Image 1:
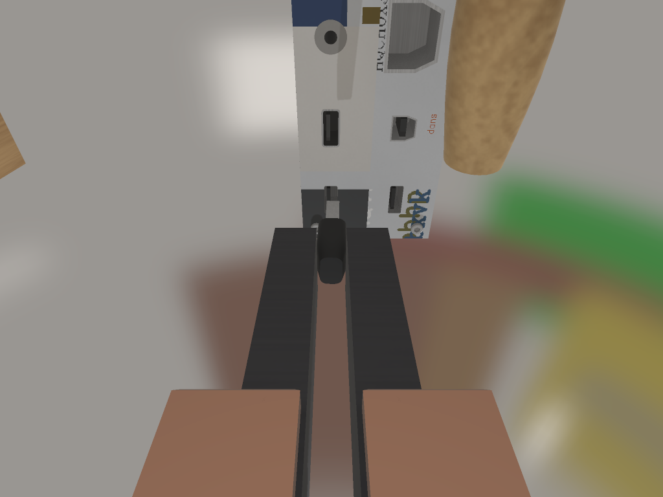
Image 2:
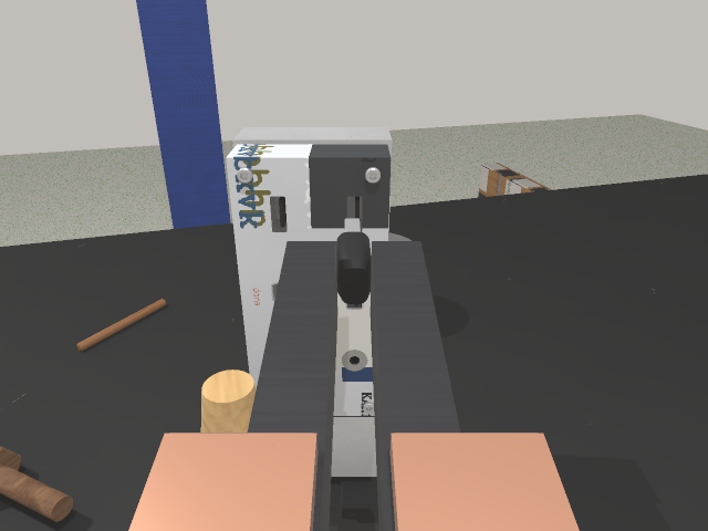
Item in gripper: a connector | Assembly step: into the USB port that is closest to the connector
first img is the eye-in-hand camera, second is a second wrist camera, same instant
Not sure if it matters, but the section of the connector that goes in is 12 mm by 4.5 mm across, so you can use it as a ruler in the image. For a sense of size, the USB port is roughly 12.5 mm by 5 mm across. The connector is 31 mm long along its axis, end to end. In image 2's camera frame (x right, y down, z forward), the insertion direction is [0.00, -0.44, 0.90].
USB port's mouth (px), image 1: [330, 200]
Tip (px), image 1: [333, 214]
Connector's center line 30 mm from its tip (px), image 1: [331, 269]
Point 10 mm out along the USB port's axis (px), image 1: [330, 215]
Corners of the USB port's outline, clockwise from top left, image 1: [324, 186], [337, 186], [337, 213], [324, 213]
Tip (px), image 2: [352, 236]
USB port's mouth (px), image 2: [354, 214]
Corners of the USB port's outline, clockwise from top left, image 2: [346, 196], [362, 196], [362, 232], [347, 232]
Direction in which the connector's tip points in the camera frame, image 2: [-0.02, -0.47, 0.88]
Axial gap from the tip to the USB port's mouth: 12.7 mm
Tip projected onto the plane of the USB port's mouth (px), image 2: [352, 221]
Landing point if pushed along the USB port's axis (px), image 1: [332, 195]
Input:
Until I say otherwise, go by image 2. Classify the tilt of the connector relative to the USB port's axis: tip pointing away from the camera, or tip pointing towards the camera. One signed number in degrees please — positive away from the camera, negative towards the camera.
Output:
-2
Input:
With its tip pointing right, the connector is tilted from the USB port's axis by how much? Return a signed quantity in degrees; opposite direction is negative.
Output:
-1
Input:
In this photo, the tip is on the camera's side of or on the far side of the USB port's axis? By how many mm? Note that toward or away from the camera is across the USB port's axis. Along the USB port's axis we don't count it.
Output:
Far side, 2.3 mm
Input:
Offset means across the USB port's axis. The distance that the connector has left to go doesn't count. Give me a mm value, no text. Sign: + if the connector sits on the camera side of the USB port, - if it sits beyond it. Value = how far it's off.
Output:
-2.3
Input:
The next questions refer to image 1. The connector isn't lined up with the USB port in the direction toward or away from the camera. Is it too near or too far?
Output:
Too near
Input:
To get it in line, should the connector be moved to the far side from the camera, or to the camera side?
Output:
To the far side from the camera, 2.2 mm.
